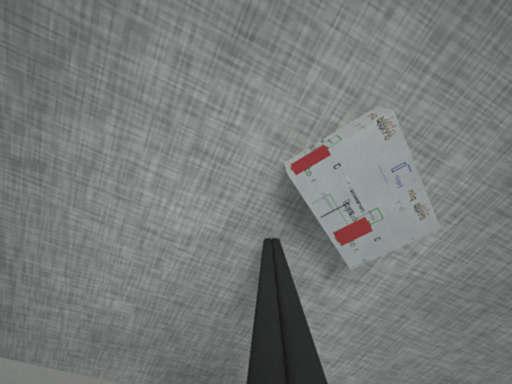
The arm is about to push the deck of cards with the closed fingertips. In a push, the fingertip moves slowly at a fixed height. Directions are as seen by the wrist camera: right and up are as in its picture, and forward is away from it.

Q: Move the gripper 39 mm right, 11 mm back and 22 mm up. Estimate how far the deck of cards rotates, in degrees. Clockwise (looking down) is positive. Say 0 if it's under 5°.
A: 0
